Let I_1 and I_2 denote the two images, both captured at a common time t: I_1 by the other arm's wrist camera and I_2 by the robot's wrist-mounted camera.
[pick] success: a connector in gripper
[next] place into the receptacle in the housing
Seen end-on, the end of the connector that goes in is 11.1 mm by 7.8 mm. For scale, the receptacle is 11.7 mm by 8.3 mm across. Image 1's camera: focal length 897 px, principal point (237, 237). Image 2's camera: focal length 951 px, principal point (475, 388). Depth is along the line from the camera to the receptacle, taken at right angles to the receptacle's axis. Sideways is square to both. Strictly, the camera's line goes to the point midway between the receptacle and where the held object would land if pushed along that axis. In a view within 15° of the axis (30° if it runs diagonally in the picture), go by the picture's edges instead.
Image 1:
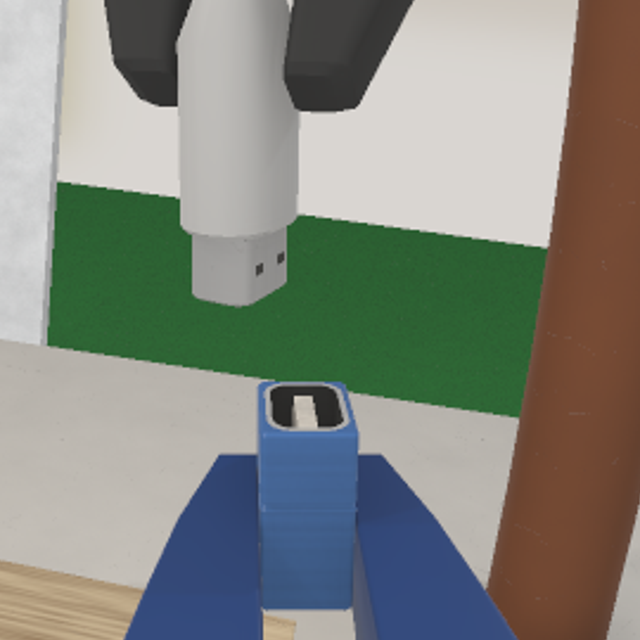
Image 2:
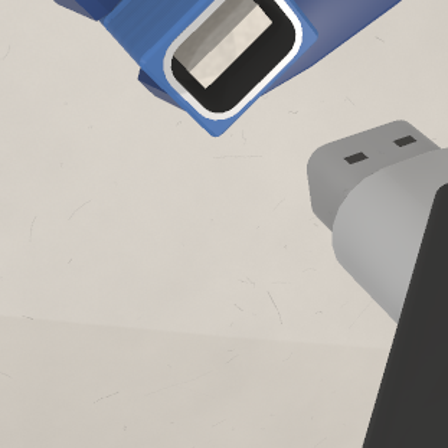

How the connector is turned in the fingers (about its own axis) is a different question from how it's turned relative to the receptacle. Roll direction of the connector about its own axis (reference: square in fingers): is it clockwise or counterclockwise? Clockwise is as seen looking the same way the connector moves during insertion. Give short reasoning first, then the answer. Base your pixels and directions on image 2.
Across its leading end, its midline runs from (307, 188) to (414, 150)
Square in the fingers, that would run from (311, 201) to (411, 138)
So it's rolled about 15° clockwise
Final answer: Clockwise
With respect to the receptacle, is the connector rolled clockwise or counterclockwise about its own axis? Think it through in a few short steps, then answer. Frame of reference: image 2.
Across its leading end, its midline runs from (307, 188) to (414, 150)
Matched to the receptacle, that would run from (319, 212) to (405, 125)
So it's rolled about 31° clockwise
Final answer: Clockwise
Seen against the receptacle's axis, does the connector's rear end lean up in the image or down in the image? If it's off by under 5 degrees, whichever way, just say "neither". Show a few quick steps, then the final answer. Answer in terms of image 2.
Leading end at (362, 169)
10 mm back along its center line: (421, 222)
If it were straight, that would be at (420, 223)
The difference has a component of 1.7 px up in the image
At about 11.78 px/mm, that's 1.7 / 11.78 = 0.1 mm
Its rear end leans asin(0.1 / 10) = 1° that way, so its leading end points down in the image
Final answer: neither
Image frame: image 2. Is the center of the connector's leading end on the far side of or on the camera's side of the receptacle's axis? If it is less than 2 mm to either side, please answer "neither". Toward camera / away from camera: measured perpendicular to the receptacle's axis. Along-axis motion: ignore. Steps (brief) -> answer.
Image 2: leading end at (362, 169), receptacle at (235, 50)
Image 1: leading end at (240, 289), receptacle at (305, 405)
Let g be the gap along the axis, d the offset away from image 2's camera, and s the offset downward in image 2
s ≈ -0.1 mm
In image 2 it looks 14.6 mm out along the axis: 0.53 g + 0.85 d = 14.6
In image 1 it looks 13.0 mm out along the axis: 0.9 g - 0.07 d + 0.43 s = 13.0
Solving: g = 15.1 mm, d = 7.8 mm
Final answer: Far side
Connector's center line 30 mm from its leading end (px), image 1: (240, 22)
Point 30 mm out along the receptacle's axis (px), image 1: (310, 159)
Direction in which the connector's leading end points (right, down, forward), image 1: [0.00, 0.96, 0.27]
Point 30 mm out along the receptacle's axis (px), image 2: (400, 206)
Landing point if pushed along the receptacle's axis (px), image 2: (288, 99)
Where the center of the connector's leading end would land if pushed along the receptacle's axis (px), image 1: (240, 408)
